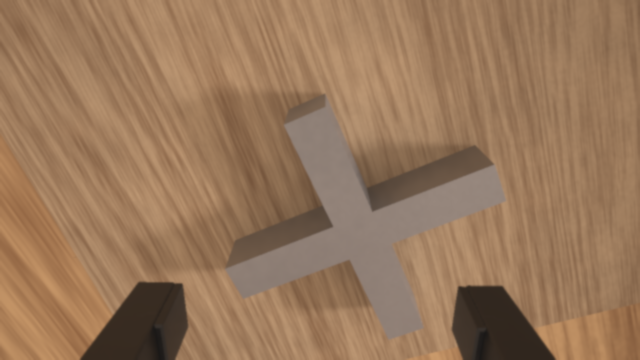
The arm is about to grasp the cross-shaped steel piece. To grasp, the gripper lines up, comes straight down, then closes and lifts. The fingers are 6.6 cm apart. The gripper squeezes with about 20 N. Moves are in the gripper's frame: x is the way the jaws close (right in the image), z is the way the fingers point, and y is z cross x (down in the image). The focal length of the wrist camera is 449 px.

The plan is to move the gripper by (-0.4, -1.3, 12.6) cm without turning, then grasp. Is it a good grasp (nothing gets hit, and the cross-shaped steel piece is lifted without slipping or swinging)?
No.
